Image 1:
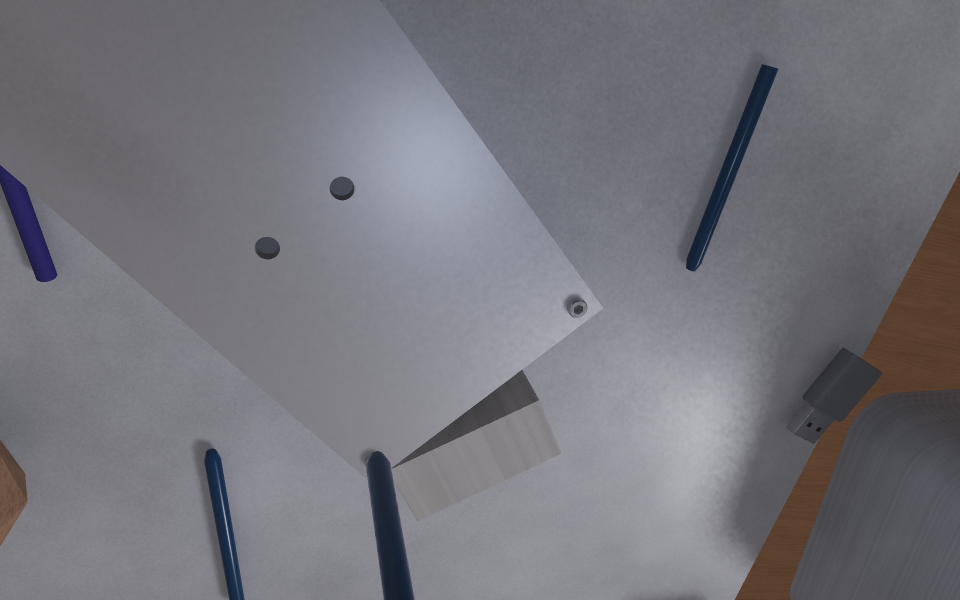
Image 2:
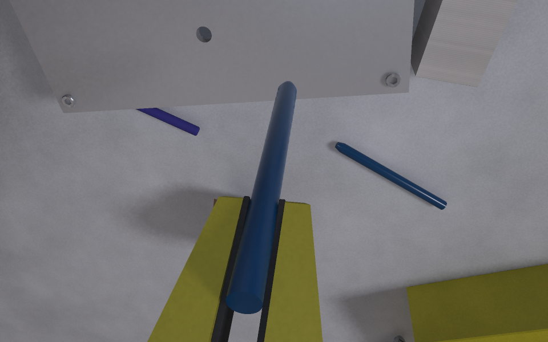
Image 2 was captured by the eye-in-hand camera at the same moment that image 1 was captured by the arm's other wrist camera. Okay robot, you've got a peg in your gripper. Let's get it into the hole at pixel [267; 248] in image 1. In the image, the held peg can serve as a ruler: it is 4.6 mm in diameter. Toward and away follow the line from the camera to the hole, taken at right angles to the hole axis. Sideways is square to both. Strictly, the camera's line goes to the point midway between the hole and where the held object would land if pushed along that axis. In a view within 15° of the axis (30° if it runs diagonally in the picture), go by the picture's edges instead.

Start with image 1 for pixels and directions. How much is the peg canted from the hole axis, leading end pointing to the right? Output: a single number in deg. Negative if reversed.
0

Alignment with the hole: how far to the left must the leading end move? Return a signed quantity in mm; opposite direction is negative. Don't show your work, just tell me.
19

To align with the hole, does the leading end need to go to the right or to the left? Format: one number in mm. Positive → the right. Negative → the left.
-19

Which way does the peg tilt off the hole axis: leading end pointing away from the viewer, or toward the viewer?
Toward

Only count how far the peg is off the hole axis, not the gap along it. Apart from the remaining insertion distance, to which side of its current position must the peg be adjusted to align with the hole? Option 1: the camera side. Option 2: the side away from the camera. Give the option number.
1

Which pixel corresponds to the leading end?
[376, 457]

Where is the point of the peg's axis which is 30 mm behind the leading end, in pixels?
[395, 578]

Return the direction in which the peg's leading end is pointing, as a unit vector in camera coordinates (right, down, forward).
[-0.23, -0.45, 0.86]

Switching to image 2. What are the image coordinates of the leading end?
[288, 86]

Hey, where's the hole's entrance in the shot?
[203, 34]

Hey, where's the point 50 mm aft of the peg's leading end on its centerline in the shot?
[257, 236]

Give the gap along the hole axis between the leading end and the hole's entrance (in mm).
43 mm

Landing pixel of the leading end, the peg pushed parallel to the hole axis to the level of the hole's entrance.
[302, 31]

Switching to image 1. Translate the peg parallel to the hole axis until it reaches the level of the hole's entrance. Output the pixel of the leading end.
[357, 348]

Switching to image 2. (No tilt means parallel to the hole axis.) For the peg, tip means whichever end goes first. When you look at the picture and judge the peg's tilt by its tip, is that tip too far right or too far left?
The tip is too far left.

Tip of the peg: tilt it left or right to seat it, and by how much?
Right by 2°
